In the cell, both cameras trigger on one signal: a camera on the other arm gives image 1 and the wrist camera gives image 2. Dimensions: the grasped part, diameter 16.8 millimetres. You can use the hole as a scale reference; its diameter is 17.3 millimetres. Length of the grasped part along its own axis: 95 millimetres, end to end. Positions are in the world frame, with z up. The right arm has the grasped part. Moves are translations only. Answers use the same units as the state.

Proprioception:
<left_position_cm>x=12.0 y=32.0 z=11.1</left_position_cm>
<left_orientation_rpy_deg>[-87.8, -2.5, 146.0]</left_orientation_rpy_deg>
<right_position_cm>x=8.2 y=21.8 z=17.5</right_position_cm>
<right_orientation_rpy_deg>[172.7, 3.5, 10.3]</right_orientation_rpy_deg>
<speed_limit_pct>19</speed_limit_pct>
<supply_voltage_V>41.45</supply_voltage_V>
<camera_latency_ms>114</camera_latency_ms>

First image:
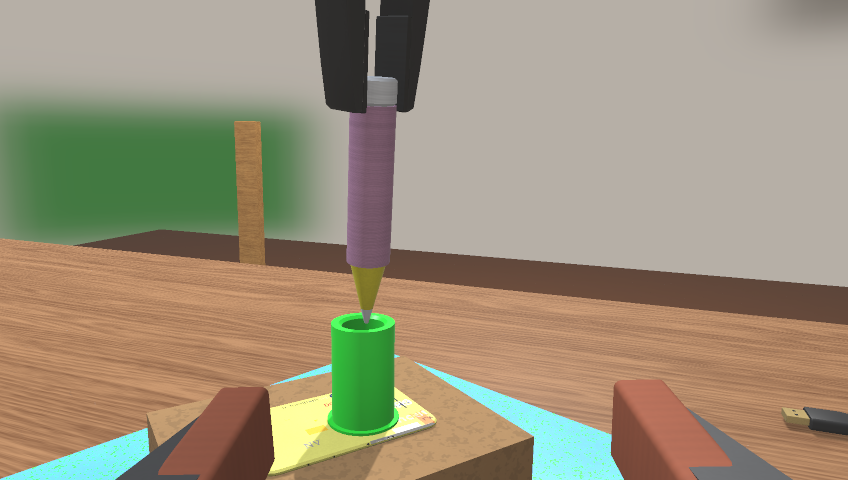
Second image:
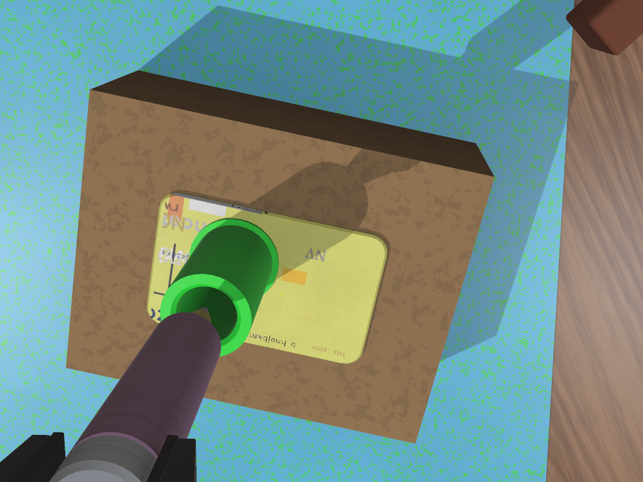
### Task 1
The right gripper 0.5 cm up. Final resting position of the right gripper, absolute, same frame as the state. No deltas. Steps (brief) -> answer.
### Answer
Now at x=8.2 y=21.8 z=17.5
Move by x=0.0 y=0.0 z=0.5
x: 8.2 + 0.0 = 8.2
y: 21.8 + 0.0 = 21.8
z: 17.5 + 0.5 = 18.0
Answer: x=8.2 y=21.8 z=18.0
